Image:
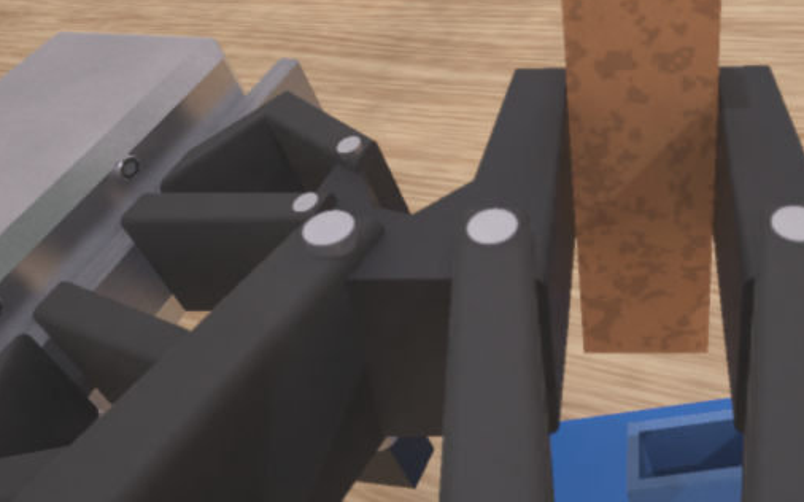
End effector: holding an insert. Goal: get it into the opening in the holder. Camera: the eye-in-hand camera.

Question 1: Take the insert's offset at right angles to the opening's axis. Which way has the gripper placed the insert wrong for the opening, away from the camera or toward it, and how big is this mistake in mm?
Away from the camera, 5 mm.

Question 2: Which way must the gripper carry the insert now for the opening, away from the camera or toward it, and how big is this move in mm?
Toward the camera, 5 mm.

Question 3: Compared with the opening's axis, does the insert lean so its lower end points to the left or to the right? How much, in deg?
Left, 11 degrees

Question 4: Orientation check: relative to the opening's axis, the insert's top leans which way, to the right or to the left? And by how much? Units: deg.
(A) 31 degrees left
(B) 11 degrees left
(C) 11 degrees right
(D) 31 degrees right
C

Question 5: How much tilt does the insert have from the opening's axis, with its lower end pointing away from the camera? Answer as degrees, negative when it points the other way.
3

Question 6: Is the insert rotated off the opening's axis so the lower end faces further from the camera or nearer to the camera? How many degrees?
Further, 3 degrees
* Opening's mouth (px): (700, 446)
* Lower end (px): (645, 334)
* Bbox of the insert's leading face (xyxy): [583, 316, 708, 353]
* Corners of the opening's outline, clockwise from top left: (639, 431), (759, 415), (766, 463), (639, 479)
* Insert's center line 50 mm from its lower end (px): (641, 41)
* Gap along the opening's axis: 21 mm
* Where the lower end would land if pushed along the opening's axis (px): (674, 427)
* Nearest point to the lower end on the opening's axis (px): (672, 352)
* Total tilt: 12 degrees
